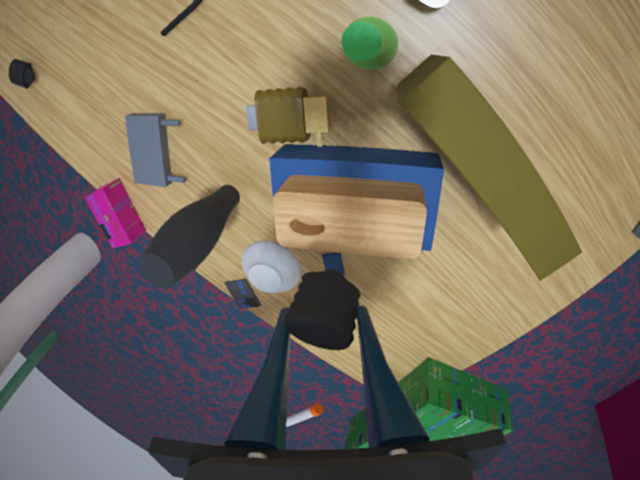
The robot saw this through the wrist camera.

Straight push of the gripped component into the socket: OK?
No. Tilt the gripped component's back end 7° farther from the camera, pivoting on its tip. Turn it 17° counterclockwise, as seen from its back end. Move the gripped component 22.0 mm left. Then guide it straight in.
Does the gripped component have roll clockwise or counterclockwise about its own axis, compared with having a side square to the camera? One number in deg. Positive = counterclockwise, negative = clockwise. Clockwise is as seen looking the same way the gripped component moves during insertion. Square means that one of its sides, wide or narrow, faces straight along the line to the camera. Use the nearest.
-5
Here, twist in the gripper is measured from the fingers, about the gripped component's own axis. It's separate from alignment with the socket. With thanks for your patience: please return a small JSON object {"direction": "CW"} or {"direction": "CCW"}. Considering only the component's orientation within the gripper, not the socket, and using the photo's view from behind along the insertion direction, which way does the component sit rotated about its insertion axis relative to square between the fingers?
{"direction": "CW"}
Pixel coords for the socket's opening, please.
[306, 227]
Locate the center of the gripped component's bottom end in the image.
[335, 272]
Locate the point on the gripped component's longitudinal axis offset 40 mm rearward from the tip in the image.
[320, 326]
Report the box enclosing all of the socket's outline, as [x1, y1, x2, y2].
[289, 218, 324, 236]
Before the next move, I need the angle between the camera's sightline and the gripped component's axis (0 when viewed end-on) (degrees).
32°
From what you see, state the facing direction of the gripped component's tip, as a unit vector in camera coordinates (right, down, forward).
[0.18, -0.43, 0.88]
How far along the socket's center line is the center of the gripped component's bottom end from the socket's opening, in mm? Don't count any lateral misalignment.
26.3 mm
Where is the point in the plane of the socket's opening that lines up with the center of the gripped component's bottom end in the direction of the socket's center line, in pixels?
[343, 243]
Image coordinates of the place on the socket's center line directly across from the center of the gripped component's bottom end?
[292, 255]
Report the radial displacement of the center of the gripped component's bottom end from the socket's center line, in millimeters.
22.0 mm
